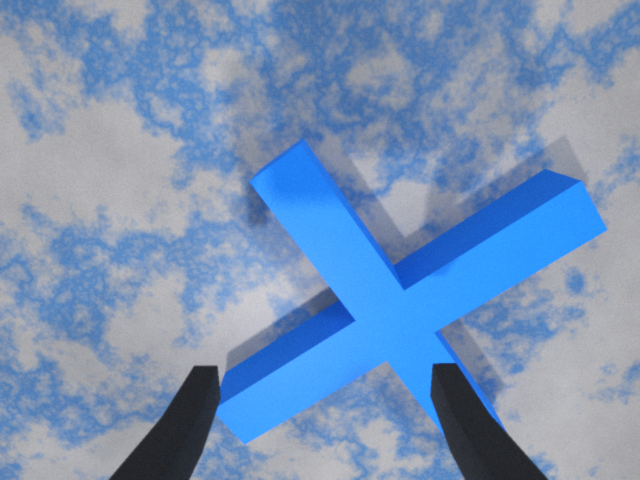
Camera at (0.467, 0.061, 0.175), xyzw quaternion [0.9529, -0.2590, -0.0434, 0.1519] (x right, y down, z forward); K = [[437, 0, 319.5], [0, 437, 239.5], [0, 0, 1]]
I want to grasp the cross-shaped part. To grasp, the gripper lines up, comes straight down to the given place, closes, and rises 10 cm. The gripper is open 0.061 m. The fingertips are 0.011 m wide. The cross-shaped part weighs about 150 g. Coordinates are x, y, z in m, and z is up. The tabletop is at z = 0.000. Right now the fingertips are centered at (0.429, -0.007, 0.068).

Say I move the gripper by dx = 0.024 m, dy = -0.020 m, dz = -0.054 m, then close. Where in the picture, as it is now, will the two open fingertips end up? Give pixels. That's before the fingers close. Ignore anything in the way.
(323, 310) and (473, 309)

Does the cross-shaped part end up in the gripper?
Yes.
